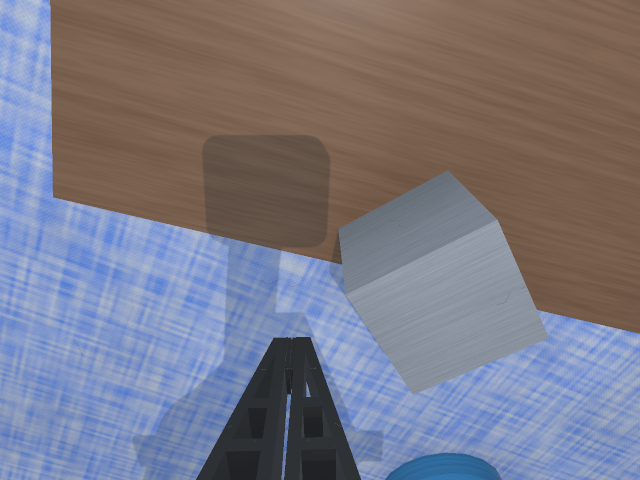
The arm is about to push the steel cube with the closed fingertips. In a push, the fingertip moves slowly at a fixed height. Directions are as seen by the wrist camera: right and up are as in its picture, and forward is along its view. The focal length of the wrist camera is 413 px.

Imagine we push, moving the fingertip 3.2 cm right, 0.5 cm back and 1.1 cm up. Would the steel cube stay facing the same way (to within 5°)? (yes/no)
yes
